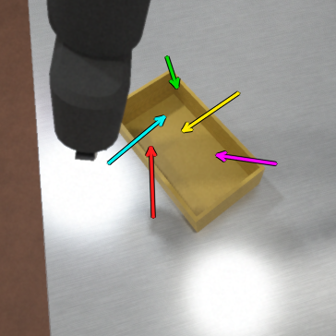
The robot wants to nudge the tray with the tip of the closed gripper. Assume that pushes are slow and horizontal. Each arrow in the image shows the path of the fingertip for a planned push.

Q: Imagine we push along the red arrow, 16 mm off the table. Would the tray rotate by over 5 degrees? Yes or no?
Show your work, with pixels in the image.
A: The push goes from (153, 216) to (150, 147).
In the image, it goes mostly up.
The center of mass is at (184, 149).
The push's line passes left of the center of mass.
Pushing up, left of the center of mass, turns it clockwise.
Answer: Yes
